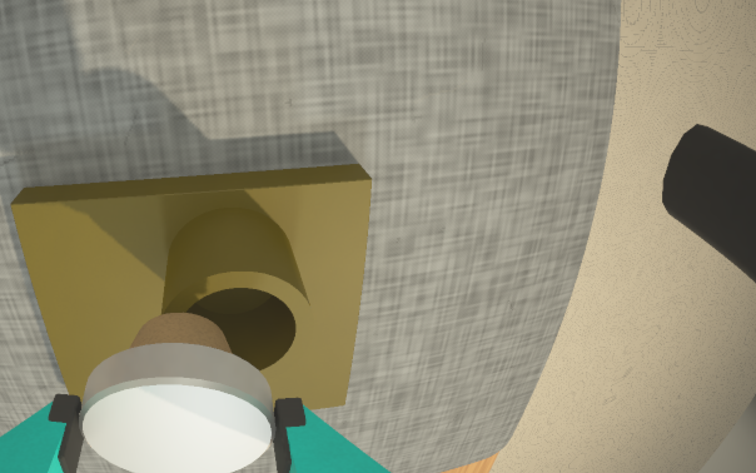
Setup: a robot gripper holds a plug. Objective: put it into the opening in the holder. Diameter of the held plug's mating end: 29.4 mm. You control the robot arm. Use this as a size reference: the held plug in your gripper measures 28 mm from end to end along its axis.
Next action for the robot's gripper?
Swing the plug's tail end 5 deg closer to the camera, pivoting on its leading end. Move the plug 14.2 mm right. Then guide it straight in.
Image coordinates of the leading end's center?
[181, 344]
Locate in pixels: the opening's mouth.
[237, 335]
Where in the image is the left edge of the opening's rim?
[178, 336]
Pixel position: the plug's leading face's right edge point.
[225, 343]
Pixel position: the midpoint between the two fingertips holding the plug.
[177, 415]
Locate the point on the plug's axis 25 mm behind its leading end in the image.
[177, 427]
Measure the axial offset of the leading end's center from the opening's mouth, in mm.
2.7 mm
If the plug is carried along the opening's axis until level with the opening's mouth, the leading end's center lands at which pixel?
[181, 337]
